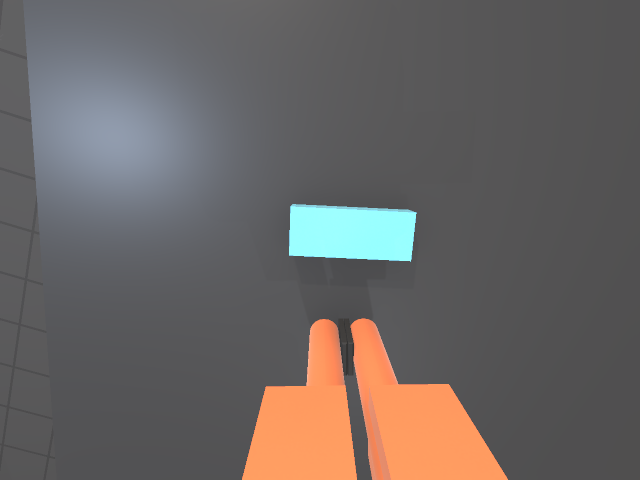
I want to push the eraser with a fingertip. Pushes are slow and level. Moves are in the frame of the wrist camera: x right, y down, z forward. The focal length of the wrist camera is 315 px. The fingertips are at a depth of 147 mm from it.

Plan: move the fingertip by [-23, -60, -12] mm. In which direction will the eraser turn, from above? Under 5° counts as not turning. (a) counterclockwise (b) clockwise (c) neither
b
